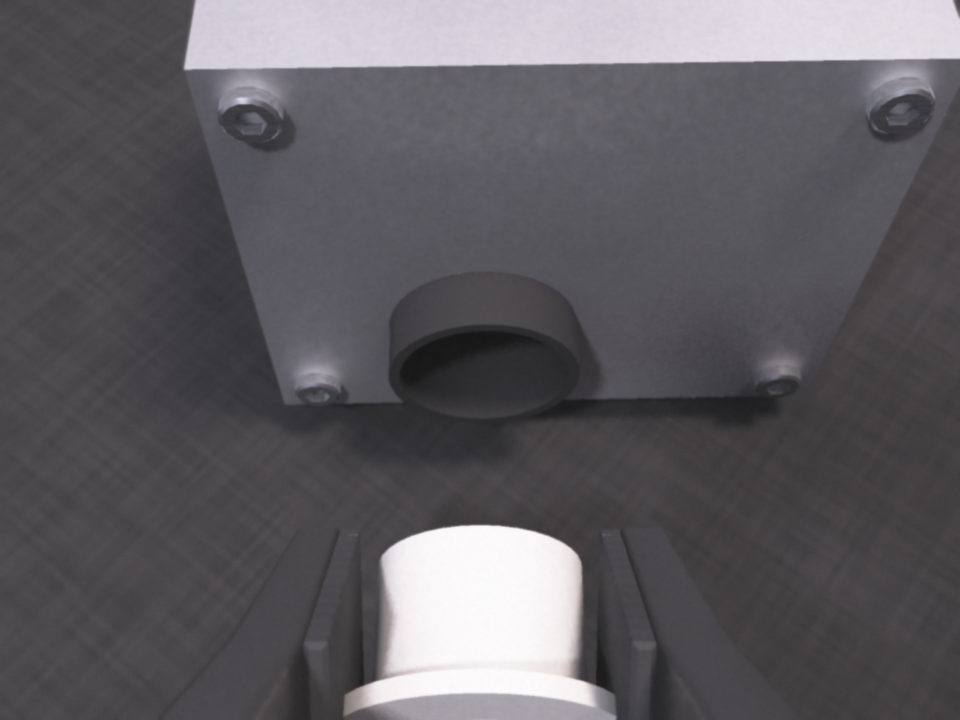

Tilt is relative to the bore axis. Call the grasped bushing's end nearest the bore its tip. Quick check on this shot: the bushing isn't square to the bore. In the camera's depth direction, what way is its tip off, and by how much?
Away from the camera, 2°
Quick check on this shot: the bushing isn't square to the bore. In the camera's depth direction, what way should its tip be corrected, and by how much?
Toward the camera, 2°
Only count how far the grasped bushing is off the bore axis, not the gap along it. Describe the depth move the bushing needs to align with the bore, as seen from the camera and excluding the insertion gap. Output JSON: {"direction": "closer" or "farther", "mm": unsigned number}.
{"direction": "farther", "mm": 10.9}
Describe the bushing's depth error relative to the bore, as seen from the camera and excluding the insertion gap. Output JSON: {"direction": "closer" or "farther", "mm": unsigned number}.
{"direction": "closer", "mm": 10.9}
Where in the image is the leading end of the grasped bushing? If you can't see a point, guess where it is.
[480, 569]
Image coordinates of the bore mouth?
[484, 377]
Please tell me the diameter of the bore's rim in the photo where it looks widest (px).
169 px
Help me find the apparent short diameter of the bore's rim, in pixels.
87 px
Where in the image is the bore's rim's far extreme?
[484, 418]
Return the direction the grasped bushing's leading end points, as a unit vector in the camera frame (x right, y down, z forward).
[0.00, -0.83, 0.56]
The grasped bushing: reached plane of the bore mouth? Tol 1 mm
no
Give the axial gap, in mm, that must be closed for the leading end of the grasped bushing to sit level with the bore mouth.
30.0 mm
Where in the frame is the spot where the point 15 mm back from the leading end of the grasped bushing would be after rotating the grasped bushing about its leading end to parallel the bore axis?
[483, 715]
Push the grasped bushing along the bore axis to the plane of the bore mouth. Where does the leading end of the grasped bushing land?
[474, 330]
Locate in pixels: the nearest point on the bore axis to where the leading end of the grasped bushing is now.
[490, 604]
